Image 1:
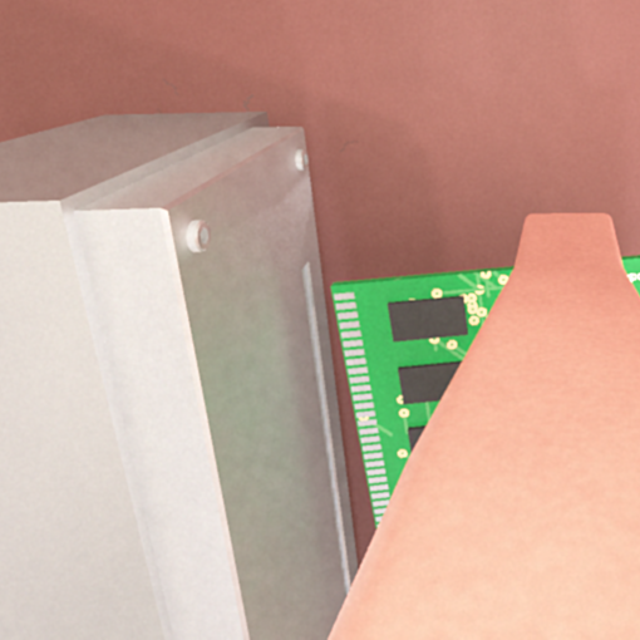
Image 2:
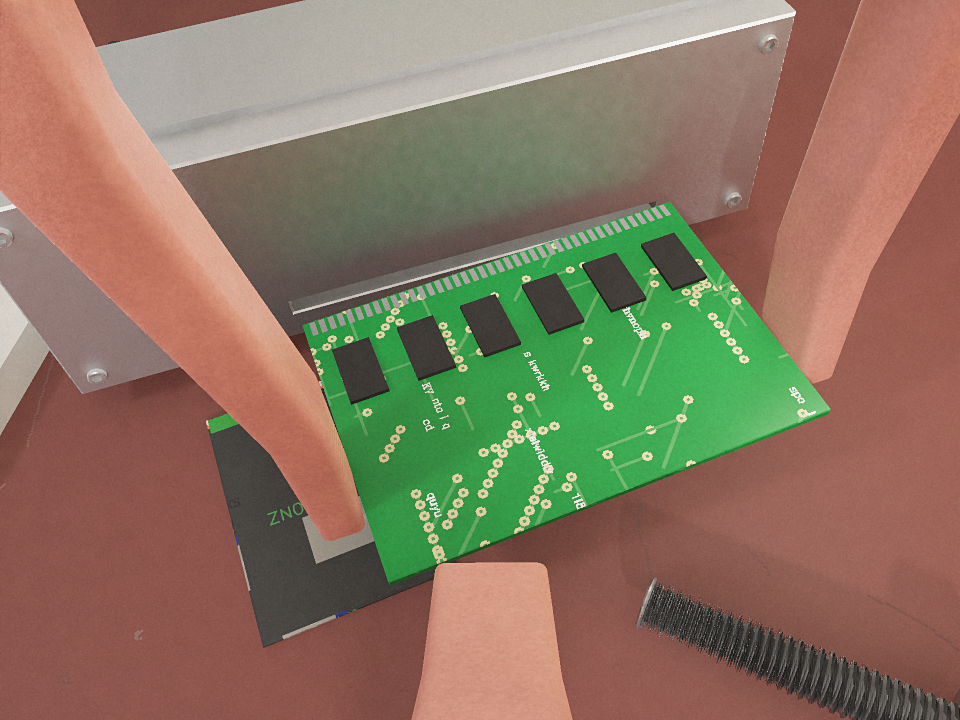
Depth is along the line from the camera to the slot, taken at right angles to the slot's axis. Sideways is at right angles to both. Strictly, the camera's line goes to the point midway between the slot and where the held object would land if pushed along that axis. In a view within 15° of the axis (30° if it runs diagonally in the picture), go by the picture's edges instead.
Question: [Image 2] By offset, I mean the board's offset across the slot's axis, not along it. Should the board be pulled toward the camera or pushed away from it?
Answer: pushed
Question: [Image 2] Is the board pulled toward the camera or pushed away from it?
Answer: pulled
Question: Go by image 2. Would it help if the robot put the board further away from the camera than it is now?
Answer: Yes
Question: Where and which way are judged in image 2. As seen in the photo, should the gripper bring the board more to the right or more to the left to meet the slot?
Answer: It should bring it more to the left.
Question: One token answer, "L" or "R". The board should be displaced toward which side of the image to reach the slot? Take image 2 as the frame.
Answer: L
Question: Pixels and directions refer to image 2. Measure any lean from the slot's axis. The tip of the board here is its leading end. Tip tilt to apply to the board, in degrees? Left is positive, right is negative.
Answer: -3°
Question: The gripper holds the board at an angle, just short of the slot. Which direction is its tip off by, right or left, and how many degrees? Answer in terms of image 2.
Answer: Left, 3 degrees
